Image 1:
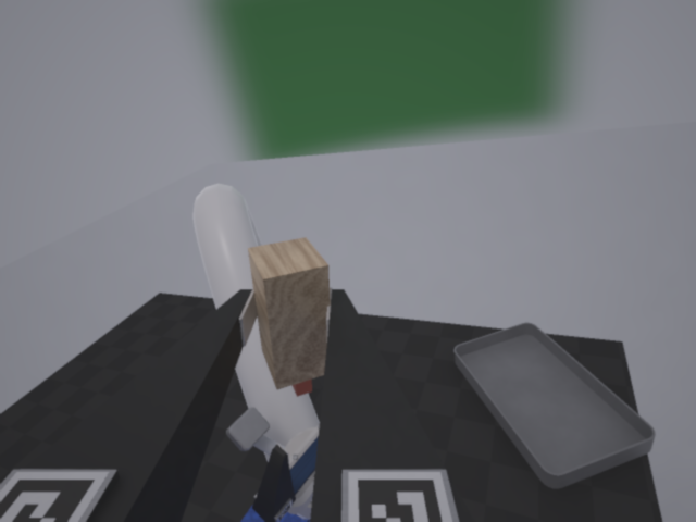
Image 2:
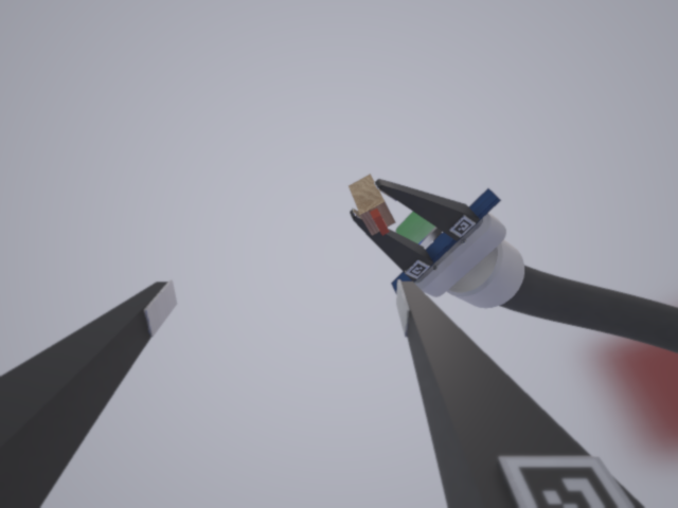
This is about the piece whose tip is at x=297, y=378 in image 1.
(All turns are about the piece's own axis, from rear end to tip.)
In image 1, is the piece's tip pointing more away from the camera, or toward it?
Away

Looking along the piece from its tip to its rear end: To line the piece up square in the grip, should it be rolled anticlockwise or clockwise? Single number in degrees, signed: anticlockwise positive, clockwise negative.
+24
